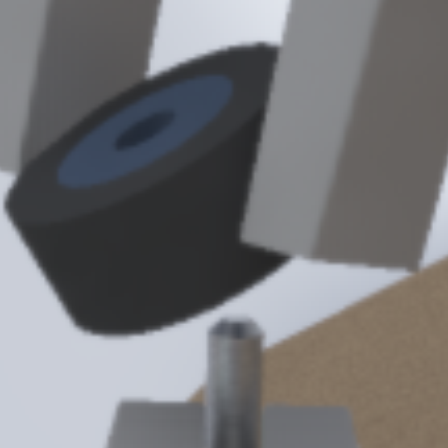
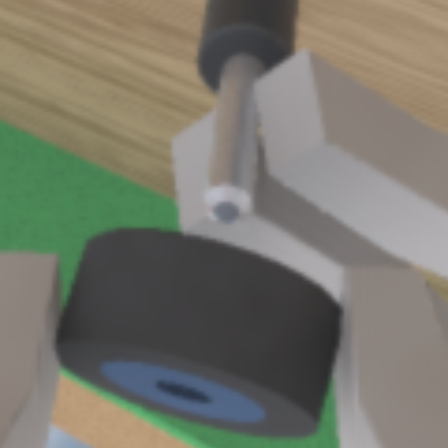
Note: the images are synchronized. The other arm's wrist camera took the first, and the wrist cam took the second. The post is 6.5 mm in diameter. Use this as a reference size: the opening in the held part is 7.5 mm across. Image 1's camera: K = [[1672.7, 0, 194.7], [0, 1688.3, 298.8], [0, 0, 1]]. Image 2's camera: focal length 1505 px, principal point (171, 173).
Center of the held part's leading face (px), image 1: (208, 244)
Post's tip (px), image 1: (236, 318)
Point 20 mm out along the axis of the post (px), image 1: (241, 139)
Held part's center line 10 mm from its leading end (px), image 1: (165, 168)
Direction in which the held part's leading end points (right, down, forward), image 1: [0.46, 0.80, 0.39]
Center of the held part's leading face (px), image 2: (215, 280)
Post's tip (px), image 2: (226, 211)
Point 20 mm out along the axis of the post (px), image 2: (212, 318)
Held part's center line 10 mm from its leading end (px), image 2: (193, 354)
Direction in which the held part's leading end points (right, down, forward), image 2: [0.28, -0.90, 0.34]
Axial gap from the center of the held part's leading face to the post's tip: 8.8 mm
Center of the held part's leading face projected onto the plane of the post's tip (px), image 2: (221, 235)
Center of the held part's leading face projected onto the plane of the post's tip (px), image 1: (206, 323)

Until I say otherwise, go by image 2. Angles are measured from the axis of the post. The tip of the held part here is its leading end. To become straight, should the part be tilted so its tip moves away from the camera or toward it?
It should be tilted so its tip moves away from the camera.

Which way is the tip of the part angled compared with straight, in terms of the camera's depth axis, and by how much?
Toward the camera, 31°

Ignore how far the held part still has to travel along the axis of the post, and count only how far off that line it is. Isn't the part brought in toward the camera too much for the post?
No

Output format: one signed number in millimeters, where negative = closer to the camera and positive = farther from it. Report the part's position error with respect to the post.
4.2

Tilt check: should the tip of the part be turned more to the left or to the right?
left

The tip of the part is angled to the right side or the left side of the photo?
It is angled to the right side.
